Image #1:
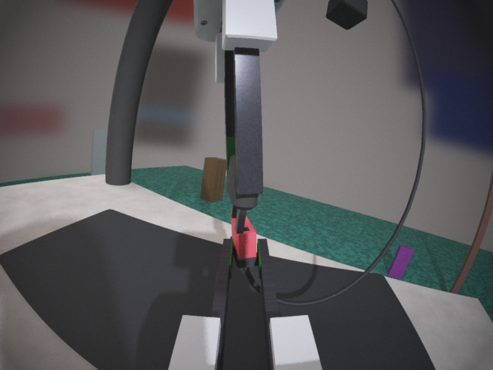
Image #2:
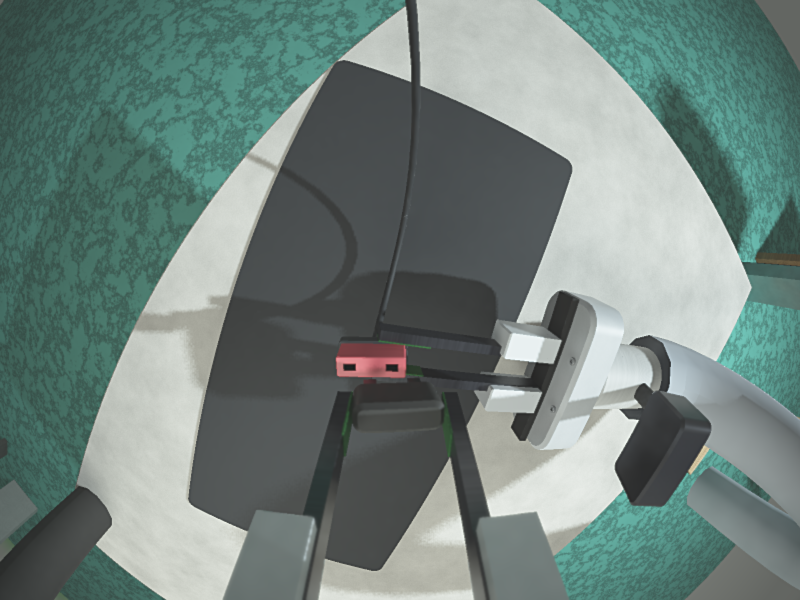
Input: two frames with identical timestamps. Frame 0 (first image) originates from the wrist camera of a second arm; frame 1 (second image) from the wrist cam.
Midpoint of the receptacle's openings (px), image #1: (242, 223)
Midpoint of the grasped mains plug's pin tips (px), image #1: (236, 223)
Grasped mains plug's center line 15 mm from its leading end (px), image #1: (239, 201)
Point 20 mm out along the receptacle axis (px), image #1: (241, 195)
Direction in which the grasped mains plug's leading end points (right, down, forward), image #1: [-0.14, 0.95, 0.26]
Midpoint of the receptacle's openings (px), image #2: (370, 367)
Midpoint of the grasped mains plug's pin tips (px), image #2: (391, 381)
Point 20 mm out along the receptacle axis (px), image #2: (367, 387)
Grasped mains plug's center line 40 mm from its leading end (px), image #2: (399, 418)
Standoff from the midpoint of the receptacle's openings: 4.2 mm
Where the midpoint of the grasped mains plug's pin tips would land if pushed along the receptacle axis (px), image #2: (391, 377)
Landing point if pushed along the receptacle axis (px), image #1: (236, 229)
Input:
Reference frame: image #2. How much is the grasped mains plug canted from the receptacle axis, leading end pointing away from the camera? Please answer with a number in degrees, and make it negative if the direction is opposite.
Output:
9
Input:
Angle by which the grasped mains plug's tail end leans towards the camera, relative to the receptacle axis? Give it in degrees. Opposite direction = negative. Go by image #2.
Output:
9
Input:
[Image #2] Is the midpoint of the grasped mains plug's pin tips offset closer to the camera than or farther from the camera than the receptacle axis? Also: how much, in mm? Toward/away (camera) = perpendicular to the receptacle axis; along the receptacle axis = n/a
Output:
Farther, 4.8 mm
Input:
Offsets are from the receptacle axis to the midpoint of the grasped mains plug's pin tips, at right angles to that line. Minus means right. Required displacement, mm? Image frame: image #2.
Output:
11.3 mm
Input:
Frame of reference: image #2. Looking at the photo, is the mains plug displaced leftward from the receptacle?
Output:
No
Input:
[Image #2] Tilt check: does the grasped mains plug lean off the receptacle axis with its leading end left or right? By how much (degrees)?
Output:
Left, 5°
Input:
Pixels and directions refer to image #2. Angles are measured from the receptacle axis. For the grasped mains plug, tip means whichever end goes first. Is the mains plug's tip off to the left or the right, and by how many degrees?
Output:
The left, 5°
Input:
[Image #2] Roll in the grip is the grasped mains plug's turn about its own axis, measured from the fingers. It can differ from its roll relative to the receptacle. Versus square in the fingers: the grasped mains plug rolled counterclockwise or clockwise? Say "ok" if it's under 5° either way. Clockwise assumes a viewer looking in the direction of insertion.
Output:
ok
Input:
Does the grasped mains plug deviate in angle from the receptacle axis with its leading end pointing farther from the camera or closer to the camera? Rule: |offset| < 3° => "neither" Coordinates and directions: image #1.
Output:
Farther
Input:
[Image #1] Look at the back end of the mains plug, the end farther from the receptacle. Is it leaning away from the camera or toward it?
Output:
Toward it
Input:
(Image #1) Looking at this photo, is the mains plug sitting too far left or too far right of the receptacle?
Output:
It's sitting too far left.
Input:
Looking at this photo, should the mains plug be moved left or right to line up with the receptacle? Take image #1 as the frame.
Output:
It should be moved right.
